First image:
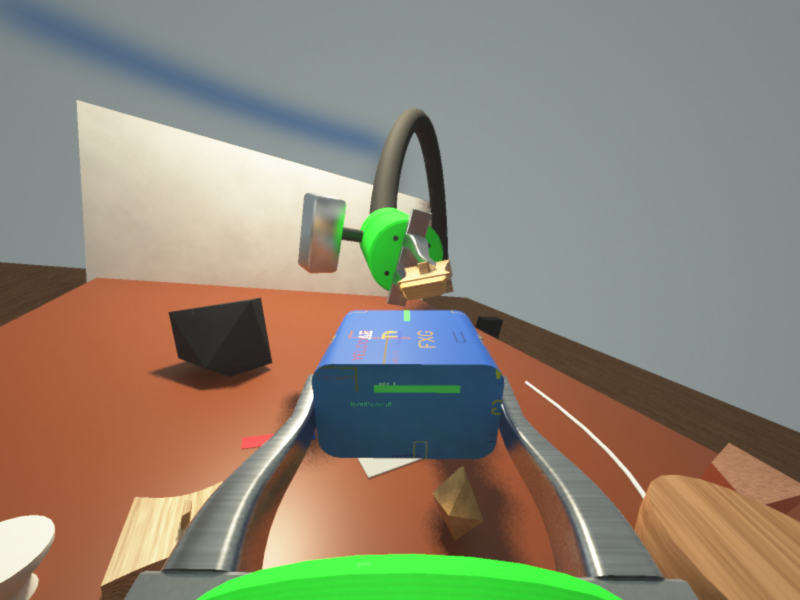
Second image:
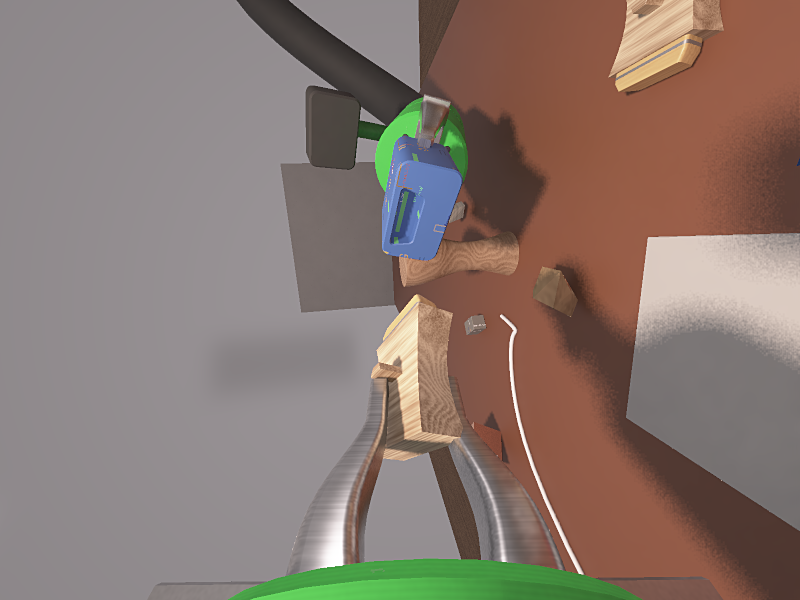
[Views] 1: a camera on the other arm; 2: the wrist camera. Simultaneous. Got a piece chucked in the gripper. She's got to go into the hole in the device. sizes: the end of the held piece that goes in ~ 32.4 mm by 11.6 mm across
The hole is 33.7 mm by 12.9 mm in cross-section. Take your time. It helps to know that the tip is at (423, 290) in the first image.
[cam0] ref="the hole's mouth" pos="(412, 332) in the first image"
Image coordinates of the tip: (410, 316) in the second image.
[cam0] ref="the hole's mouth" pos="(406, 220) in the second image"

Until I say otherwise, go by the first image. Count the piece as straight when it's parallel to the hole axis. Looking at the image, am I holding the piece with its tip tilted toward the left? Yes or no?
Yes
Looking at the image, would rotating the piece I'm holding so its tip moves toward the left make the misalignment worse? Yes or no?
Yes
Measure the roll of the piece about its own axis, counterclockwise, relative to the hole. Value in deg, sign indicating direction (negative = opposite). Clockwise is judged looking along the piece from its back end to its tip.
-13
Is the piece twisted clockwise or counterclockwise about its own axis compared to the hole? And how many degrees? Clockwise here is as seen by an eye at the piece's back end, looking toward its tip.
13° clockwise
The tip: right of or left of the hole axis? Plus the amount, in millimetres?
9.4 mm right
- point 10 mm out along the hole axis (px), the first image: (411, 323)
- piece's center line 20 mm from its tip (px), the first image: (425, 282)
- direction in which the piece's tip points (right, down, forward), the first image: [-0.16, 0.35, -0.93]
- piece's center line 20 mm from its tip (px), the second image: (410, 360)
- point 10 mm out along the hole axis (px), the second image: (408, 229)
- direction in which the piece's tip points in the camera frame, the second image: [0.02, -0.78, 0.63]
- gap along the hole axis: 65.2 mm
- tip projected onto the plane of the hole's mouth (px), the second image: (402, 234)
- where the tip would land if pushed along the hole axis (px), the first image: (433, 331)
